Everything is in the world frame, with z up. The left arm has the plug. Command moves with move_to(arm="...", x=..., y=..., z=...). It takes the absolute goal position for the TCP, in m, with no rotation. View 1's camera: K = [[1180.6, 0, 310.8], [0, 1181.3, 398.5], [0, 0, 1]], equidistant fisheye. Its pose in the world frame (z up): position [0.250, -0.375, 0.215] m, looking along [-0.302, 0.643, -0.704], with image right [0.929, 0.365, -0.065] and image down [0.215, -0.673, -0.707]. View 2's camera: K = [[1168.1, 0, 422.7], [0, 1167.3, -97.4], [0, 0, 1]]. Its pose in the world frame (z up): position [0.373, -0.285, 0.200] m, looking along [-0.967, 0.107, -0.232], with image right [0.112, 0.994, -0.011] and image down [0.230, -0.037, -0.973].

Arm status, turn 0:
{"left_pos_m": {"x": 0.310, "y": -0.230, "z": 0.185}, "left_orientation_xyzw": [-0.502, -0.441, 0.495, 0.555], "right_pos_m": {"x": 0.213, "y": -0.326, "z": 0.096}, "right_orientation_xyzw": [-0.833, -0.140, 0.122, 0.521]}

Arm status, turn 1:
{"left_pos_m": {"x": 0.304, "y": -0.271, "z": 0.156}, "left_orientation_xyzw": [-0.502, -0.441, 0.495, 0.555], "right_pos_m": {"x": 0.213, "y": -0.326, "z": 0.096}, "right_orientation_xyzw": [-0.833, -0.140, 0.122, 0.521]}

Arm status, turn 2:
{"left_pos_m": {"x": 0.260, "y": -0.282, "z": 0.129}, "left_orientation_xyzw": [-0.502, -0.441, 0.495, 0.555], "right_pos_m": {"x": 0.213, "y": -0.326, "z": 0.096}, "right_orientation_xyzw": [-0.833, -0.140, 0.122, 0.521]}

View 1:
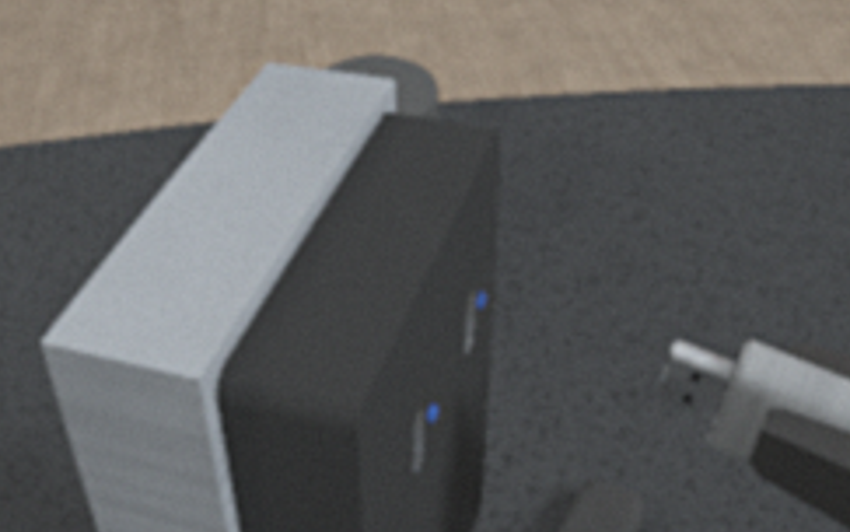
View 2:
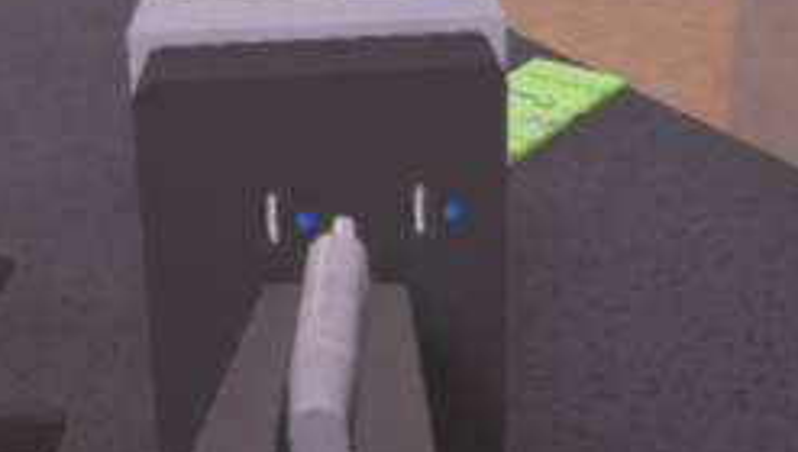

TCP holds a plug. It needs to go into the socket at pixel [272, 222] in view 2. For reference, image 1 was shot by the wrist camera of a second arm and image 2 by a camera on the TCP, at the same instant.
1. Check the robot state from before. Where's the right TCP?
{"x": 0.213, "y": -0.326, "z": 0.096}
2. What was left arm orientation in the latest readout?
[-0.502, -0.441, 0.495, 0.555]
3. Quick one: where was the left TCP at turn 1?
{"x": 0.304, "y": -0.271, "z": 0.156}
